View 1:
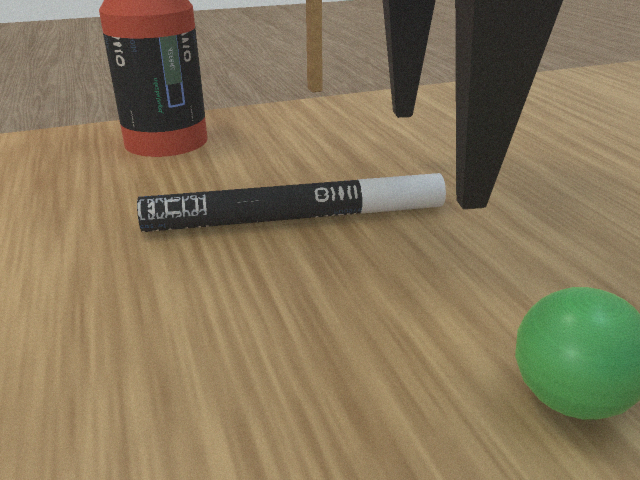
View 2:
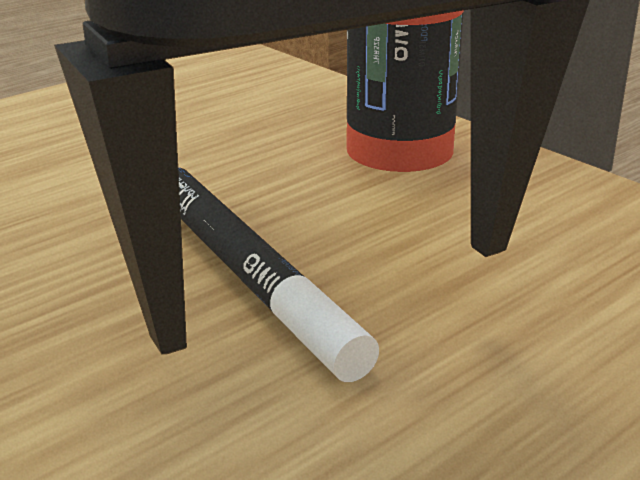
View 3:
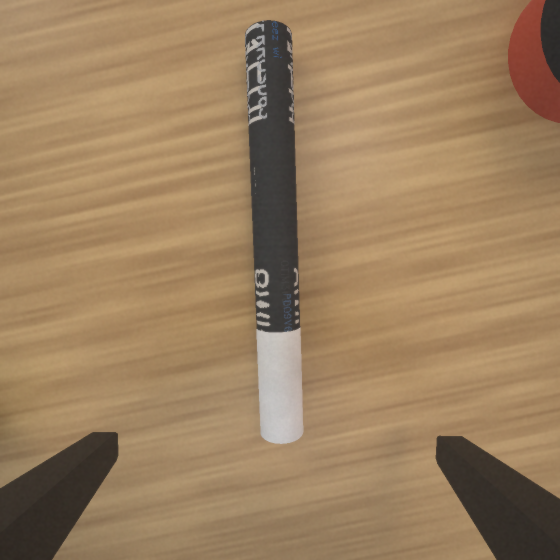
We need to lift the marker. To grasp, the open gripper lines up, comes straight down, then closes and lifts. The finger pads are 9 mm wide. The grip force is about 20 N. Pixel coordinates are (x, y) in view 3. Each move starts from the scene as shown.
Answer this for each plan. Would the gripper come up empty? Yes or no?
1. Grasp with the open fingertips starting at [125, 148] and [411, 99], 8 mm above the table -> No
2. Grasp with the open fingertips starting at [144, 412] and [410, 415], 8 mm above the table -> No
